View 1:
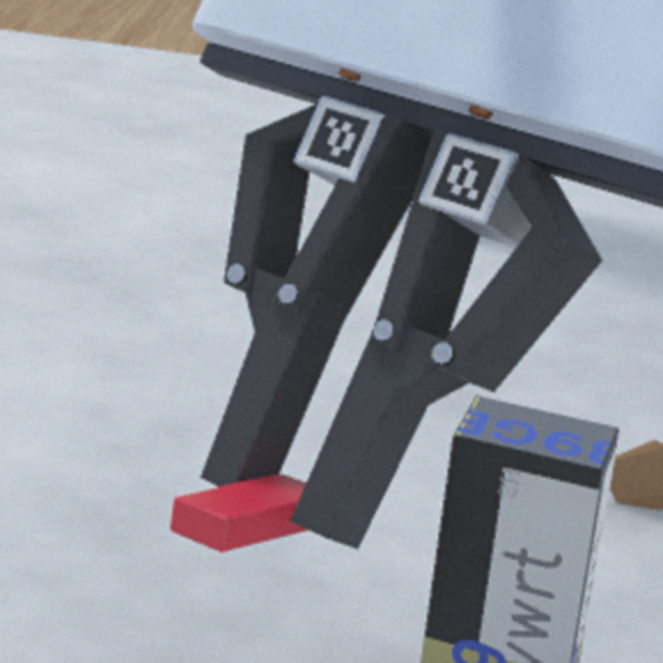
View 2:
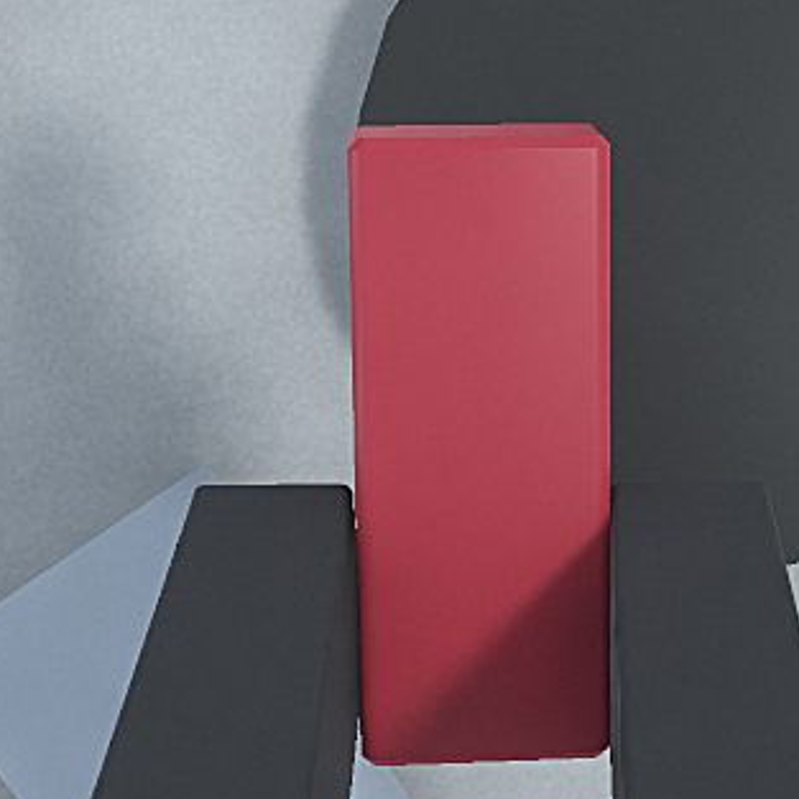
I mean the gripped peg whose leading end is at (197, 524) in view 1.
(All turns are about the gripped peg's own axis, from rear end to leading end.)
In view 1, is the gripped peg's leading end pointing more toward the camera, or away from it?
toward

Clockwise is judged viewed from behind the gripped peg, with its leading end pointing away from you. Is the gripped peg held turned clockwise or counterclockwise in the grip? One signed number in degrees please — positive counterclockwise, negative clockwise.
-4.3
